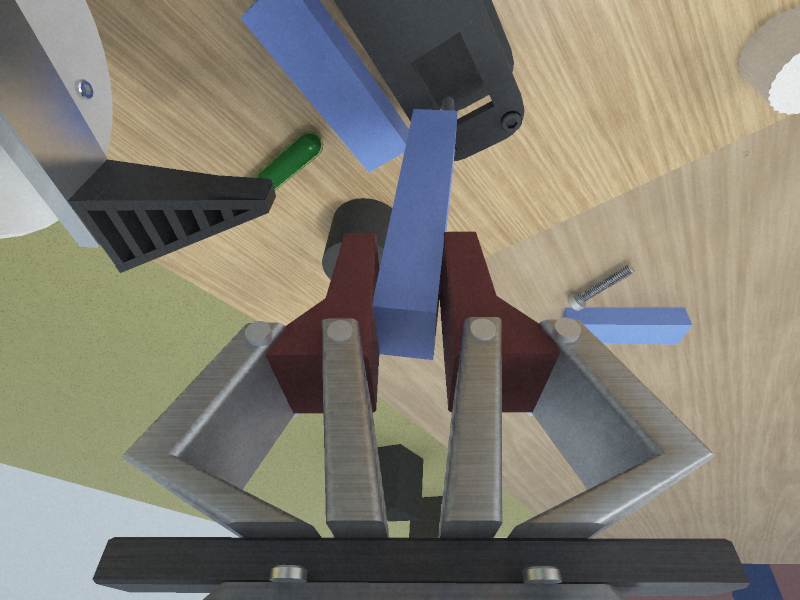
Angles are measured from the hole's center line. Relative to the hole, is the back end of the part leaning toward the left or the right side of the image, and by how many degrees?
Toward the left side, 4 degrees

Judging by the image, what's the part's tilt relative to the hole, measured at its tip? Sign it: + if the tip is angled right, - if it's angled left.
4°

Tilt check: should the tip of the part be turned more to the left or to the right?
left

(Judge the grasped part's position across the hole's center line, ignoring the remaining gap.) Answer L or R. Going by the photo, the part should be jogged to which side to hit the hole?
R

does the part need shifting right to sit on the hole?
yes

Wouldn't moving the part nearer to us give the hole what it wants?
Yes

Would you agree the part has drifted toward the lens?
No

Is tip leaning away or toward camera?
toward

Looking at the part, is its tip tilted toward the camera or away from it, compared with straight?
toward

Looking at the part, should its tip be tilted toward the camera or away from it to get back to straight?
away

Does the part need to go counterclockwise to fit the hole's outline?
Yes

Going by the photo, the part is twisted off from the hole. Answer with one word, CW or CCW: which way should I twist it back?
CCW

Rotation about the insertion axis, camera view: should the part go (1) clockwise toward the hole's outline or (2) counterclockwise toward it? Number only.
2
